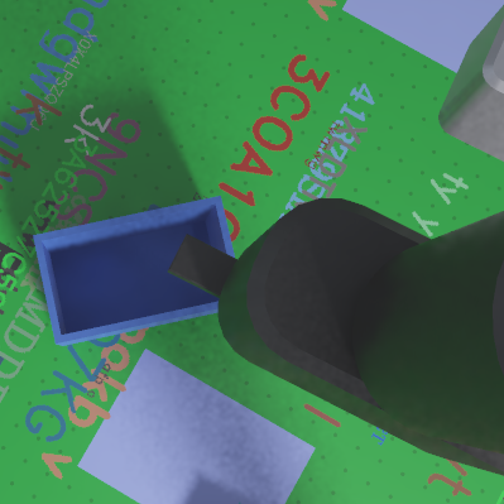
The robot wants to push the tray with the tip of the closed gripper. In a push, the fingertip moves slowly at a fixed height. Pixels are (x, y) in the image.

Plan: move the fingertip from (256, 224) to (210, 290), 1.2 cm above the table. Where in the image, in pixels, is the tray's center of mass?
(137, 275)

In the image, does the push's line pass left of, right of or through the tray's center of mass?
Right of it

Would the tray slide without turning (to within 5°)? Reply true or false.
false
